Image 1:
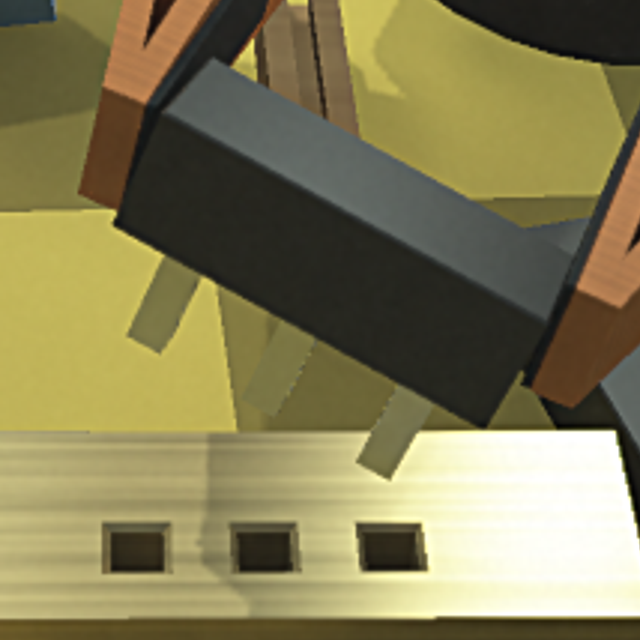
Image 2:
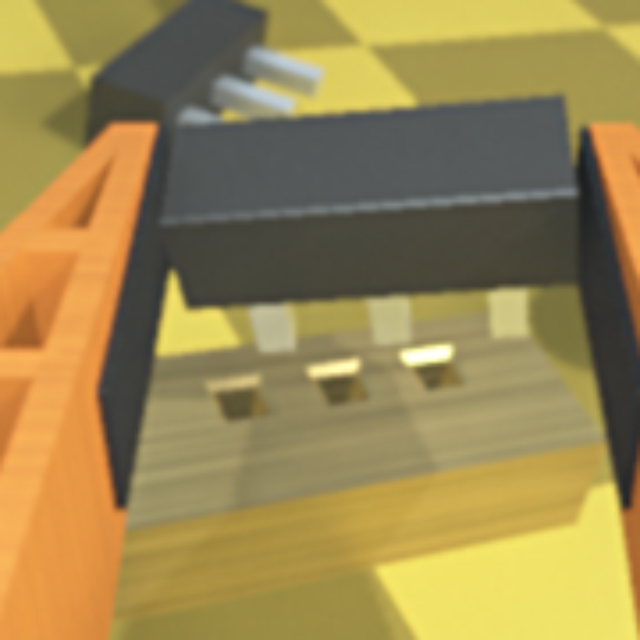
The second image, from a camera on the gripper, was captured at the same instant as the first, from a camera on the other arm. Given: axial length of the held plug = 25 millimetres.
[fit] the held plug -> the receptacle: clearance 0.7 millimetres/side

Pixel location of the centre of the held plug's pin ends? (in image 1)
[263, 398]
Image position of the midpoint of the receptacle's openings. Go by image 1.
[265, 547]
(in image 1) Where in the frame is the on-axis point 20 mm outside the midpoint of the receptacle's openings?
[277, 395]
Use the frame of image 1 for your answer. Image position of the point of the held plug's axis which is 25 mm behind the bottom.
[374, 187]
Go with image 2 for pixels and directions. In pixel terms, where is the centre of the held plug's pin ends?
[392, 330]
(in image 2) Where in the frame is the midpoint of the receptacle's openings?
[343, 383]
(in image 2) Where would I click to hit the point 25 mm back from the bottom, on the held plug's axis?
[365, 157]
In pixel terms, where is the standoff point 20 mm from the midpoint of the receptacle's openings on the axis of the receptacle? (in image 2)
[375, 239]
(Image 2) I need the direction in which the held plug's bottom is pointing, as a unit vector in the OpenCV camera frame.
[0.11, 0.68, 0.73]
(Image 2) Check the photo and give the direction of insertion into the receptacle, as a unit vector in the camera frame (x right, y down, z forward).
[-0.18, 0.81, 0.56]
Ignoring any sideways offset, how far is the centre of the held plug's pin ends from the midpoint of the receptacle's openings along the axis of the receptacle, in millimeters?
13.1 mm
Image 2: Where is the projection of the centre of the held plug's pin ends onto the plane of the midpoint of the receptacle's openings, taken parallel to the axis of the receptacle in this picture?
[370, 422]
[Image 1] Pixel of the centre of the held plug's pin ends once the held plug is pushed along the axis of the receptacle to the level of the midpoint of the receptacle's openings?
[256, 496]
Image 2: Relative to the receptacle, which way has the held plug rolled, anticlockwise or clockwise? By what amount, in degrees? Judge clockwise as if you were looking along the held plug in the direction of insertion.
Clockwise, 23 degrees
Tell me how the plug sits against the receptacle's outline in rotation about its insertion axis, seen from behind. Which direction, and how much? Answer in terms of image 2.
Clockwise, 23 degrees
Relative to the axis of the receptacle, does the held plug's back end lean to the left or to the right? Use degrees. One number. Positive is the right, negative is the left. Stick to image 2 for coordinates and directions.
-14
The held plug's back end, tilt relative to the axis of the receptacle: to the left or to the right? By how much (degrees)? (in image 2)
Left, 14 degrees
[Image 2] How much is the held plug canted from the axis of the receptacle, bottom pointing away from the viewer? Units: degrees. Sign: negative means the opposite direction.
15
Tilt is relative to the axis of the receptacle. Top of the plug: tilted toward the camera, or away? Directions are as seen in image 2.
Toward
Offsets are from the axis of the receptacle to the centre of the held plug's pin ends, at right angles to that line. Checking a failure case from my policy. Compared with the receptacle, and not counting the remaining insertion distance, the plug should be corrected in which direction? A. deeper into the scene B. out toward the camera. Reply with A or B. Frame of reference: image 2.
A
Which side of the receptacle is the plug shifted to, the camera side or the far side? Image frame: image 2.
The camera side, 5.4 mm.
